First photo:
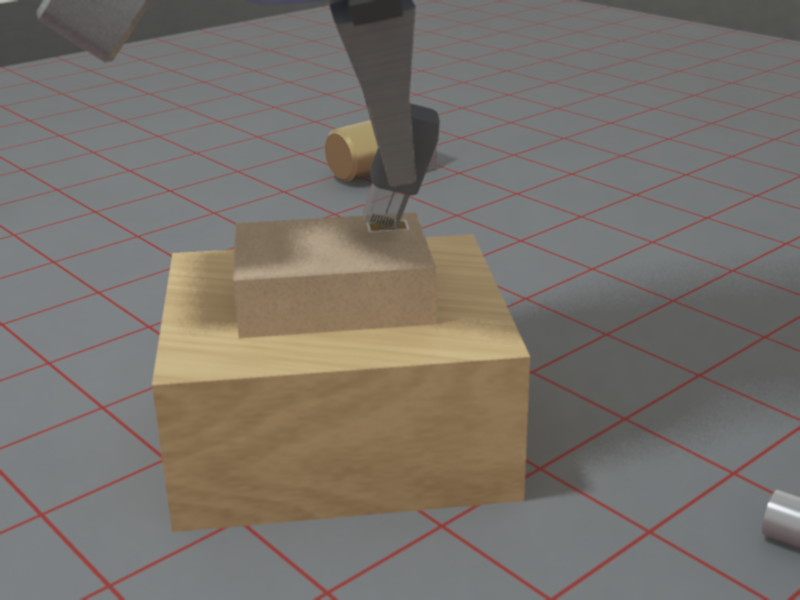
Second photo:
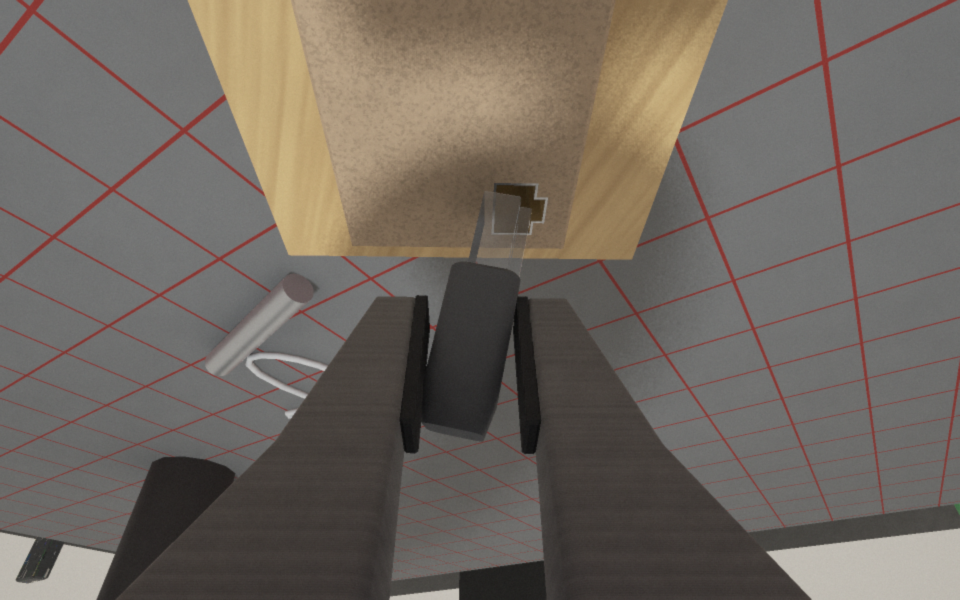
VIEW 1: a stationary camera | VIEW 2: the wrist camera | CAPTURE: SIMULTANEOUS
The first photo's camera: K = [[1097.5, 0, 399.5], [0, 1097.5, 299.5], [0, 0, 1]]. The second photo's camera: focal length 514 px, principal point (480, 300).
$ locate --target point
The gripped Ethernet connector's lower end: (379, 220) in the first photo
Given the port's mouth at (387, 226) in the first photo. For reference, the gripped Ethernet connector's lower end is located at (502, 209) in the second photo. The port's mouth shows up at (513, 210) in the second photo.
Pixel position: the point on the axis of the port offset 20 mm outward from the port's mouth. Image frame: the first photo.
(386, 169)
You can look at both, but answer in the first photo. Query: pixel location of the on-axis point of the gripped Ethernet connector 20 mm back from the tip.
(398, 170)
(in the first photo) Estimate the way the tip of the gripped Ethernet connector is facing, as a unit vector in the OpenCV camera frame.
[-0.31, 0.77, 0.56]
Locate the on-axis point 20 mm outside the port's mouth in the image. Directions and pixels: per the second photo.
(518, 289)
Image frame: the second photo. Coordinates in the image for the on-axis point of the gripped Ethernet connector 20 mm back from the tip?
(480, 308)
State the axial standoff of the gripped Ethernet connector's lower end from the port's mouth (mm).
3
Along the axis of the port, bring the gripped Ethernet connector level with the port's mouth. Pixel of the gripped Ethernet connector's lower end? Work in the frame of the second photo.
(501, 198)
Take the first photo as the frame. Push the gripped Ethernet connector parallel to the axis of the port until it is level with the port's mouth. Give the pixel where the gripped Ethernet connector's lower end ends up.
(379, 229)
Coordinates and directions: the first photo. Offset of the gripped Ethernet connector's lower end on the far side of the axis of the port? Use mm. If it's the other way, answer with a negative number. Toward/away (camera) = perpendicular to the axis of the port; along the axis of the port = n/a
-3
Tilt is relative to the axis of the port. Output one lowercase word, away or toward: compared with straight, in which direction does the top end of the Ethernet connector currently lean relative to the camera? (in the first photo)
toward
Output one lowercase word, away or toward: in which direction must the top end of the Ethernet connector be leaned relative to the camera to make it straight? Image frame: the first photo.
away
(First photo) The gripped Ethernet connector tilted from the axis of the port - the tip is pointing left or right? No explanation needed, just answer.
Left
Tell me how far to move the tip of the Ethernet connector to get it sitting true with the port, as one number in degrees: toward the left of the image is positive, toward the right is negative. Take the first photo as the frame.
-18.7°
